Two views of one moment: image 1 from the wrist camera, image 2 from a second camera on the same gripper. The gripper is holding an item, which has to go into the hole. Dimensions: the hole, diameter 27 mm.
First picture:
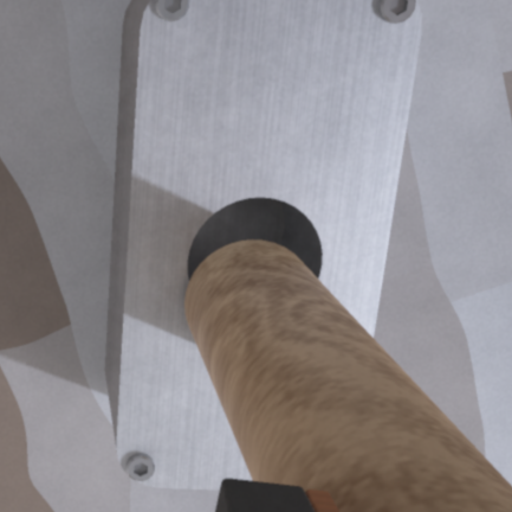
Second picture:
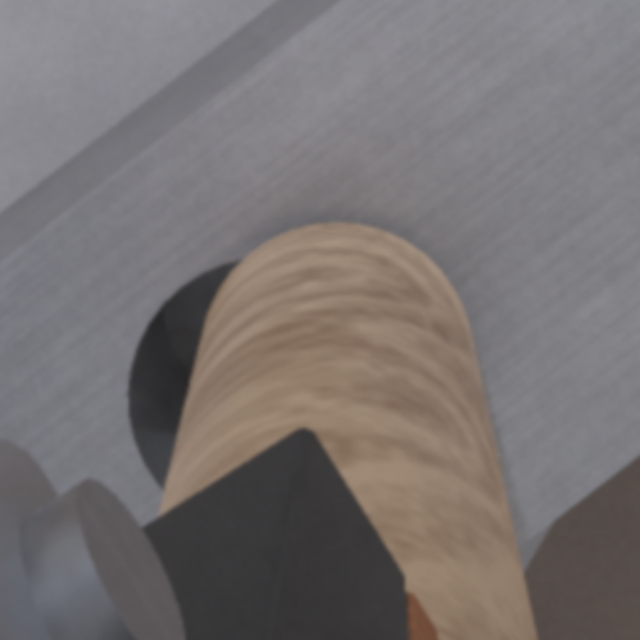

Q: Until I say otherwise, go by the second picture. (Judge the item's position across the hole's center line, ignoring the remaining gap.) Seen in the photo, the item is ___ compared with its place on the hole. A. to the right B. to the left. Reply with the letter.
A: A

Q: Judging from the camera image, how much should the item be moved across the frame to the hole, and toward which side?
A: 6.1 mm toward the left

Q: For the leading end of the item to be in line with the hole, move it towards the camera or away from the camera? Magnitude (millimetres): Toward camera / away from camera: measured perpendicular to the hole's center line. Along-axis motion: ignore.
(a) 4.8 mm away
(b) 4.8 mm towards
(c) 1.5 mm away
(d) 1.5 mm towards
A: a

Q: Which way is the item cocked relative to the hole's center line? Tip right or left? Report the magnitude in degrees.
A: 1° left
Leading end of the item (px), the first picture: [248, 301]
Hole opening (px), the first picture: [254, 263]
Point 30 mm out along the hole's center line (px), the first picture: [291, 309]
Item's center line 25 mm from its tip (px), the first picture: [276, 345]
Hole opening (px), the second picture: [268, 398]
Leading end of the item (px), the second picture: [336, 359]
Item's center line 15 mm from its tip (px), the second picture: [336, 414]
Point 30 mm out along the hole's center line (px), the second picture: [250, 529]
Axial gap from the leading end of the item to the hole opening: 1.3 mm
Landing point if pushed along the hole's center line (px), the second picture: [337, 354]
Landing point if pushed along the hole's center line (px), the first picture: [247, 299]

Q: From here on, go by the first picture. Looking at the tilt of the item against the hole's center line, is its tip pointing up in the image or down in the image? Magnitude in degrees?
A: 1° up

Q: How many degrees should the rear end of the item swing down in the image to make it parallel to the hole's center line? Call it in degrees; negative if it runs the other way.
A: -1

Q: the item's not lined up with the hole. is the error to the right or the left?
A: to the left

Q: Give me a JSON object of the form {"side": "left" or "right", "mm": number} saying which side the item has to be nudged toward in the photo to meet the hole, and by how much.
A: {"side": "right", "mm": 0.7}
